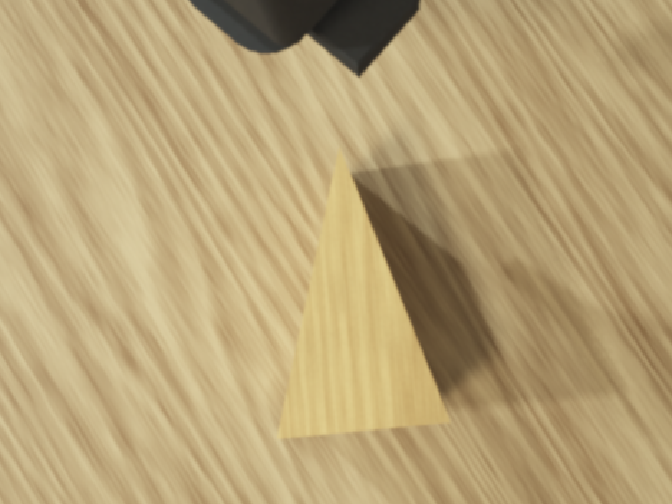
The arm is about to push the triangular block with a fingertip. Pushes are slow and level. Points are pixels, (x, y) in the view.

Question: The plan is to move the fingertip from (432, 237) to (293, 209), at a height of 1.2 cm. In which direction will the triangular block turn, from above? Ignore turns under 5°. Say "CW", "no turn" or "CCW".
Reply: CCW
